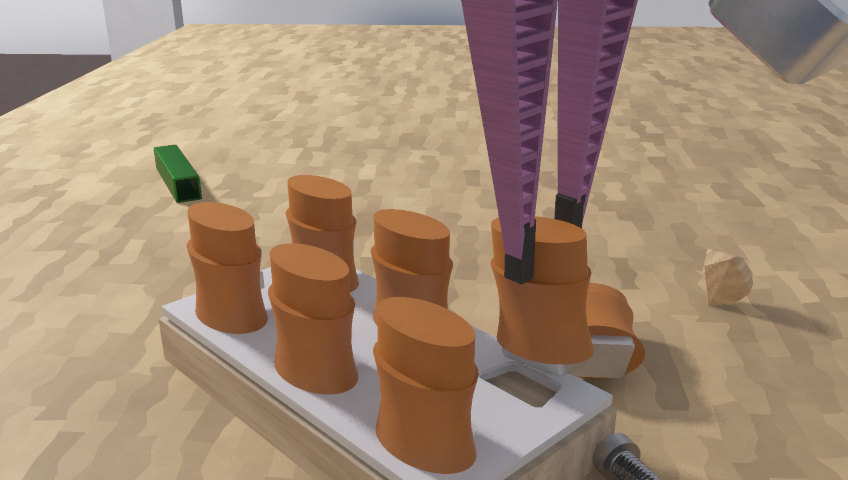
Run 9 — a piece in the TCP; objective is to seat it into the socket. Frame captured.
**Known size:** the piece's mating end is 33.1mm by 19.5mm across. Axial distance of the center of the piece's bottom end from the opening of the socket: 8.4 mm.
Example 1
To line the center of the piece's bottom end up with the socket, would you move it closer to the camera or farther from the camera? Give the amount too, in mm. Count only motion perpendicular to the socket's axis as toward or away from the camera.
7.4 mm closer
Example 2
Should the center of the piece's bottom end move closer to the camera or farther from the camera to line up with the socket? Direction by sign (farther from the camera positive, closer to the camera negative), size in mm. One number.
-7.4
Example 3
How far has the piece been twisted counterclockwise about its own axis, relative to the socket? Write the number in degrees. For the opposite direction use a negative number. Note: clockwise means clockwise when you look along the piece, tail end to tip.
2
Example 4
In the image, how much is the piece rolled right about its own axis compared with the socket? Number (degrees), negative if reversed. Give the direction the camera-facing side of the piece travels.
2
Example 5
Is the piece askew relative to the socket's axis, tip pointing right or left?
Right
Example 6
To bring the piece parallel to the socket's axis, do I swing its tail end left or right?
Right
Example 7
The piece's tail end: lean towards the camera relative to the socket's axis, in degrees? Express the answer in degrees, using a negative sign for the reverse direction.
-1
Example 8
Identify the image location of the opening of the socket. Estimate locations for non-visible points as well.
(522, 381)
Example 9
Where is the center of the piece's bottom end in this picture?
(544, 357)
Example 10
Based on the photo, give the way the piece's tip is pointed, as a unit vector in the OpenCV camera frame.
[0.11, 0.92, 0.37]
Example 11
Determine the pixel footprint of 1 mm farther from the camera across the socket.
1.3
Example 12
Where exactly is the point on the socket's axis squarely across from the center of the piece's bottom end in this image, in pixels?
(523, 364)
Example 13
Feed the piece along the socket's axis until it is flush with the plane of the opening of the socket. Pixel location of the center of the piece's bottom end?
(543, 373)
